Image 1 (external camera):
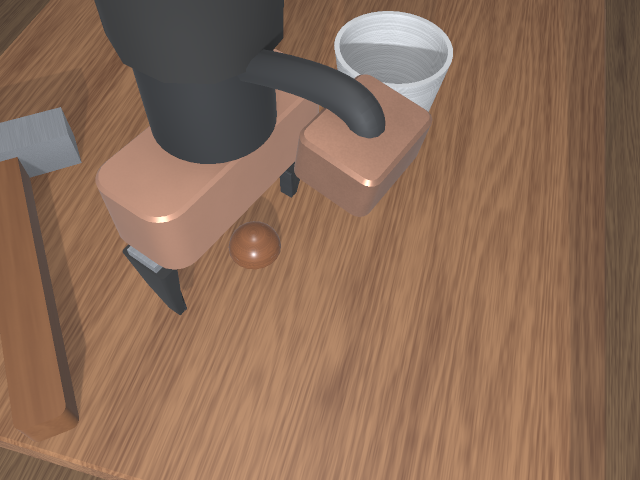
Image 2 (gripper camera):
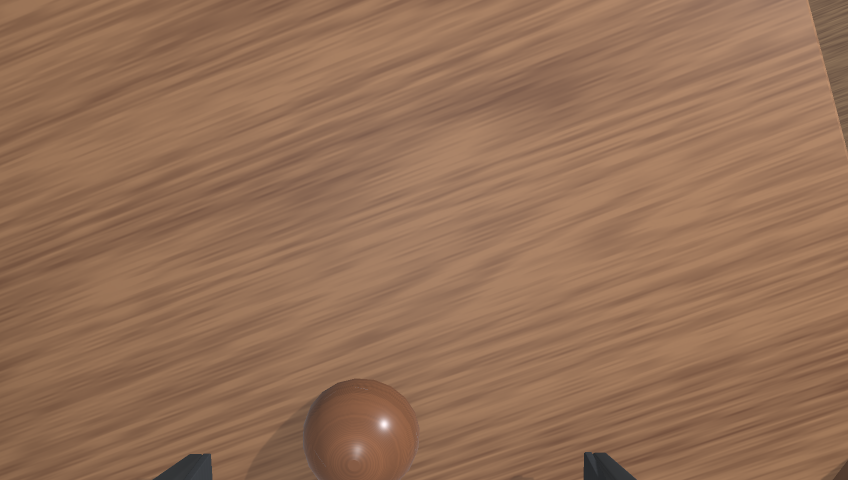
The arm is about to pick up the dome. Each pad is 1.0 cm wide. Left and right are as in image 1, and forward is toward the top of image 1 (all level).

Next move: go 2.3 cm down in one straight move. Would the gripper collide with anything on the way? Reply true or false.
true
